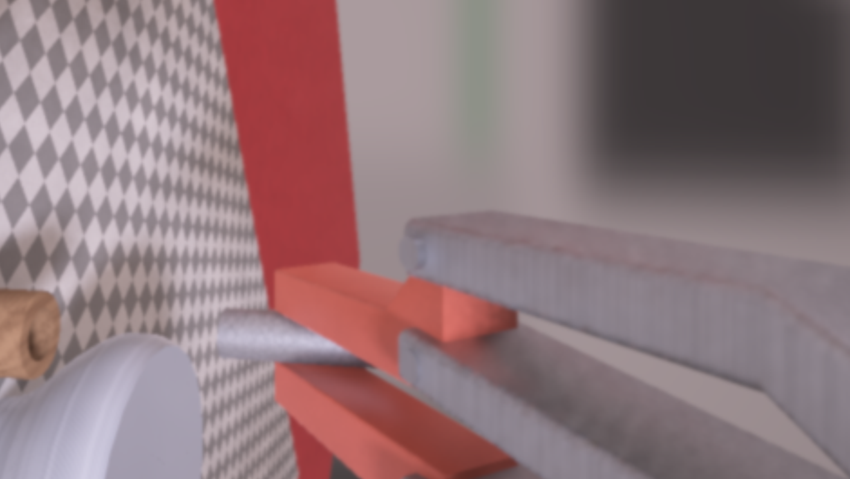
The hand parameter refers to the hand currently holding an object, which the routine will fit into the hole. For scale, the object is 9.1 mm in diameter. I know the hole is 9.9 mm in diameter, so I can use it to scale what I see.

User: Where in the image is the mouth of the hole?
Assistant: [41, 334]
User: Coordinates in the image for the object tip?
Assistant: [224, 332]
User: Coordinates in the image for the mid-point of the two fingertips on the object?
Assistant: [305, 330]
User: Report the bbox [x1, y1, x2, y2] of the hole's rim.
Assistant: [27, 307, 53, 361]
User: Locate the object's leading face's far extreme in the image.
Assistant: [231, 333]
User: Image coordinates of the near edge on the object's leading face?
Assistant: [217, 332]
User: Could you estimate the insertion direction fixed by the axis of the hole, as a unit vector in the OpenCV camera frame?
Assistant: [-0.98, 0.00, 0.18]
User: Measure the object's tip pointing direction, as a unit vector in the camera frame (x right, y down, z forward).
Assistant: [-0.98, 0.00, 0.19]
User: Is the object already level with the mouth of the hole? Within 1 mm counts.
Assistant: no
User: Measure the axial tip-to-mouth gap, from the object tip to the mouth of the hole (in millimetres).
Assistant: 35 mm
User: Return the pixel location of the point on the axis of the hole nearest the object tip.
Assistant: [219, 345]
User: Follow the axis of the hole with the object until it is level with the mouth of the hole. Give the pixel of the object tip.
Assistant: [49, 322]
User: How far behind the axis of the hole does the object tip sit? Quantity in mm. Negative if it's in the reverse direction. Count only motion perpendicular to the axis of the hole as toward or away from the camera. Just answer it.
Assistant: +3
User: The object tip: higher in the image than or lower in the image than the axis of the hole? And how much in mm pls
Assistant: higher, 2 mm
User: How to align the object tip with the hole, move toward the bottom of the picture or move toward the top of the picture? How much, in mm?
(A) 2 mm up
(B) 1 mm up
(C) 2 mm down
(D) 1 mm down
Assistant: C
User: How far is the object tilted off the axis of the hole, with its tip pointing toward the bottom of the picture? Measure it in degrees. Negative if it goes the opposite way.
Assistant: 0
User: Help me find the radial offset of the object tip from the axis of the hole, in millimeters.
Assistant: 4 mm
